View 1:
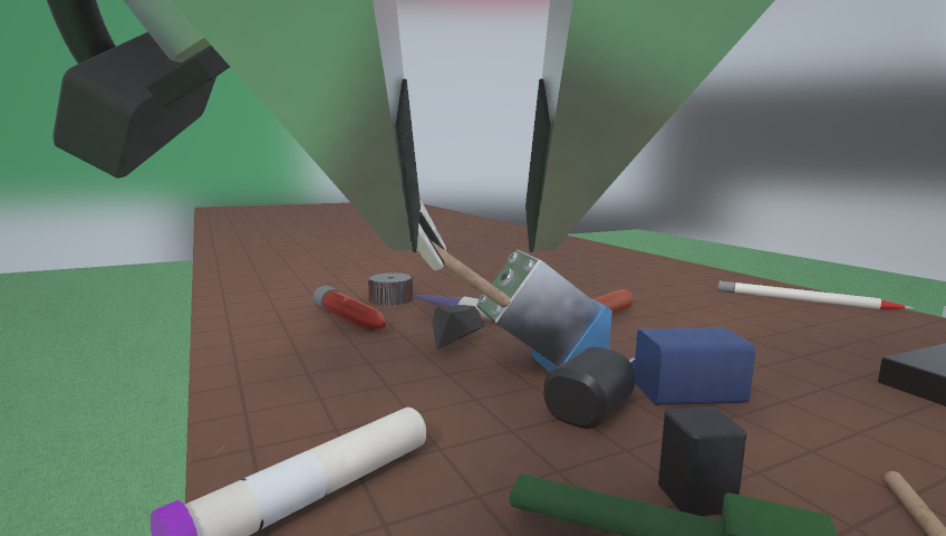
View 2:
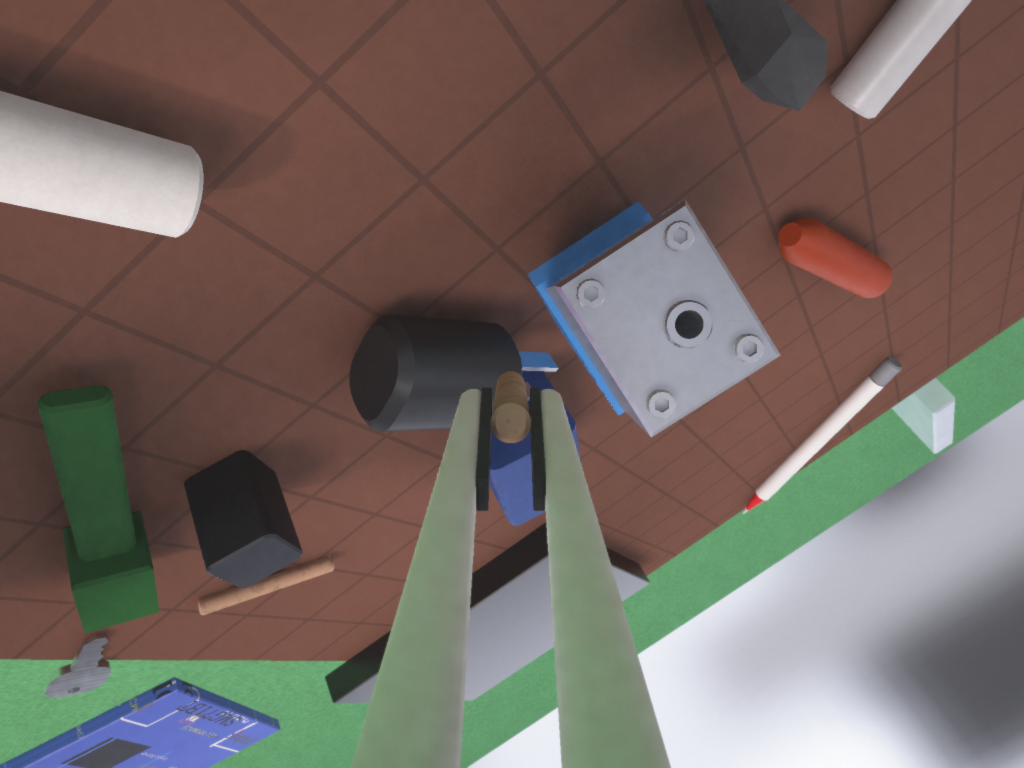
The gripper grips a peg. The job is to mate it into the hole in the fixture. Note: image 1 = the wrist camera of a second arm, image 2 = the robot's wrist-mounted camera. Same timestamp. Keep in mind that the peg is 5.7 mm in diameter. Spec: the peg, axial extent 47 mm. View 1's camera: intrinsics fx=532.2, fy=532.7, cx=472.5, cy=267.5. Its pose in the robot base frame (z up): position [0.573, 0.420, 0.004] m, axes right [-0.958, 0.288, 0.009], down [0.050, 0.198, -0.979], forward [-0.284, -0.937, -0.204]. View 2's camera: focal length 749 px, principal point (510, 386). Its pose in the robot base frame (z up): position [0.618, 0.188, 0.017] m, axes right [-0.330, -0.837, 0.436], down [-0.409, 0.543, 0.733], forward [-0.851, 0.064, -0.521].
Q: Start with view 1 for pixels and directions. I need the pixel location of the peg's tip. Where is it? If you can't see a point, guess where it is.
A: (507, 303)
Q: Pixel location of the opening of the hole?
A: (504, 276)
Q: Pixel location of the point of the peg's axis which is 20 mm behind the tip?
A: (474, 279)
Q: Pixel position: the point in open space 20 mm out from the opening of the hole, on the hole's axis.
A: (475, 255)
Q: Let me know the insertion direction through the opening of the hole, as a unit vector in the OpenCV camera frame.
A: [0.76, 0.55, 0.35]
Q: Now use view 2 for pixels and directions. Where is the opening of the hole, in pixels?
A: (689, 324)
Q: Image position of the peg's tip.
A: (510, 385)
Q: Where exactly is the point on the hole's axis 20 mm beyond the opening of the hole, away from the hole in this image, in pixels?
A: (715, 328)
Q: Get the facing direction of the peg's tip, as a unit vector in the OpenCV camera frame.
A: [0.00, -0.12, 0.99]
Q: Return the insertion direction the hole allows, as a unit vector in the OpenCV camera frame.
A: [0.00, -0.12, 0.99]
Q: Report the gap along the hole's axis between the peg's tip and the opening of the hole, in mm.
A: 7.3
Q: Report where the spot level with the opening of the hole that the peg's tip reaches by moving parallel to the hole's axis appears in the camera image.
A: (510, 381)
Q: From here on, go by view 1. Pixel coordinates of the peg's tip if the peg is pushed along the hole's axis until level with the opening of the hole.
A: (518, 311)
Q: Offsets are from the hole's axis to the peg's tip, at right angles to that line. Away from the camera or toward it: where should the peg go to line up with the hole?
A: Away from it
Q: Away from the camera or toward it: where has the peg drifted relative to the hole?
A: Toward it
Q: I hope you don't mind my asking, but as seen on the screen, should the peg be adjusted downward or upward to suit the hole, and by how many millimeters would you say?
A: Upward, 10.0 mm
